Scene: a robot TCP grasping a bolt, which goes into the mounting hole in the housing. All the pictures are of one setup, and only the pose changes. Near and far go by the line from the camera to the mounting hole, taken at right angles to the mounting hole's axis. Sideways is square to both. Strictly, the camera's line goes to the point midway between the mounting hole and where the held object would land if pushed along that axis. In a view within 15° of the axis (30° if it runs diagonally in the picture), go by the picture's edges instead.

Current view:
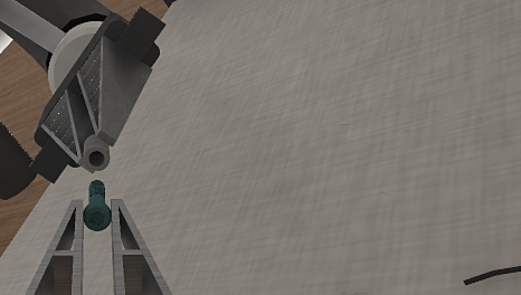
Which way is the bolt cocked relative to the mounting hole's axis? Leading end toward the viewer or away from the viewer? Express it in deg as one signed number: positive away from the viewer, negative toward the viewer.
0
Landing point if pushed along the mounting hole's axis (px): (96, 158)

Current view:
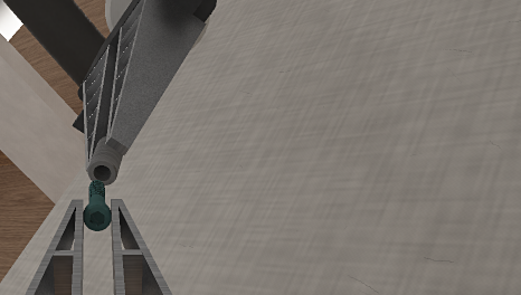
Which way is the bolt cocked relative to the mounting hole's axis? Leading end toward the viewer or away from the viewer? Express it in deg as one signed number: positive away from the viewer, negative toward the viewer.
14
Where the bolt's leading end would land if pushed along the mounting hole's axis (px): (100, 176)

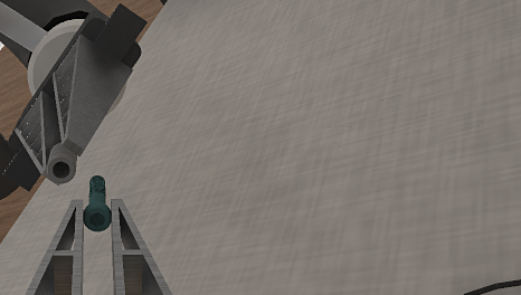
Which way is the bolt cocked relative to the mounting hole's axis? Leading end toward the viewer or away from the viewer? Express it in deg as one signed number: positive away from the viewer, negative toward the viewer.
-4
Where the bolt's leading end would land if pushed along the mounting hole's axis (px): (97, 171)

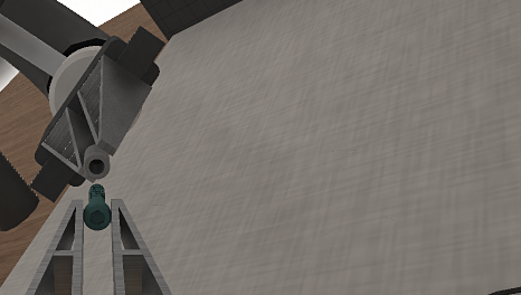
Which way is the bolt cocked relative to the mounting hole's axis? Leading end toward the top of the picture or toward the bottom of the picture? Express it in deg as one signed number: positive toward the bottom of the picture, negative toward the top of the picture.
0
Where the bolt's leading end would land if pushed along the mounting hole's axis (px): (96, 167)

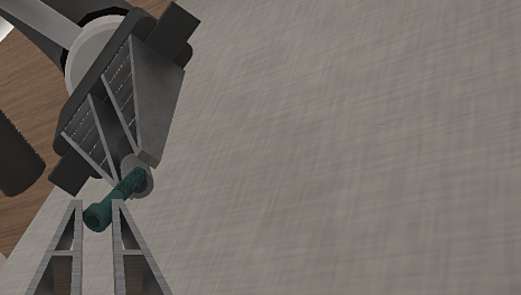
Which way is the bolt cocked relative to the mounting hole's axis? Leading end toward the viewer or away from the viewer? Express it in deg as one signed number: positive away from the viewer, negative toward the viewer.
-8
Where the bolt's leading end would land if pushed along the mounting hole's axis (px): (140, 171)

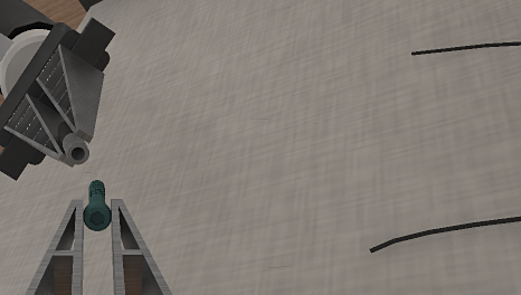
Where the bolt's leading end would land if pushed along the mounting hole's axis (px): (72, 135)

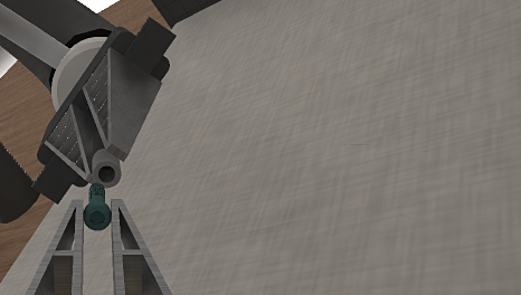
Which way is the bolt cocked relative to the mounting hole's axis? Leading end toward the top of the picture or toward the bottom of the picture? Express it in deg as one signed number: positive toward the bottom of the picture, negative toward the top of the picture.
0
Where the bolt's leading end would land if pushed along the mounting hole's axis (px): (96, 178)

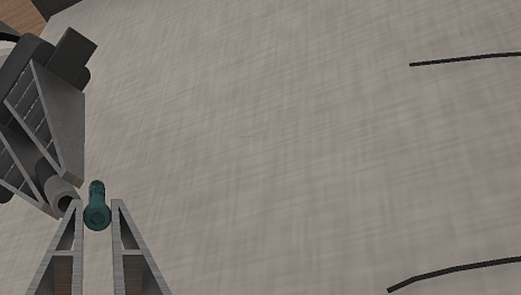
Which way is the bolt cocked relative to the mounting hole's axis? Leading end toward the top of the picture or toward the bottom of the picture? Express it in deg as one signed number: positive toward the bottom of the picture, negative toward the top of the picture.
-1
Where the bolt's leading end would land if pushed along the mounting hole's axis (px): (93, 182)
